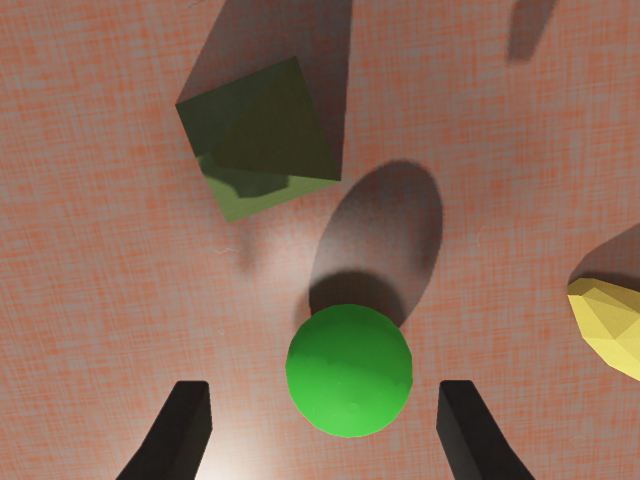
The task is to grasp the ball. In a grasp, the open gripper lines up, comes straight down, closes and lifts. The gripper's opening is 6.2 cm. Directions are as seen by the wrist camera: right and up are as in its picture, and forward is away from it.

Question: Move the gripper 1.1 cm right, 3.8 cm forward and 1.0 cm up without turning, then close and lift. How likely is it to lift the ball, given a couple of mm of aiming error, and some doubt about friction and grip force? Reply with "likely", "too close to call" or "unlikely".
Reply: too close to call

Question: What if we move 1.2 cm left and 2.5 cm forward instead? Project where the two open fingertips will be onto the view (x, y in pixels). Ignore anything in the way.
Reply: (195, 376) and (381, 376)
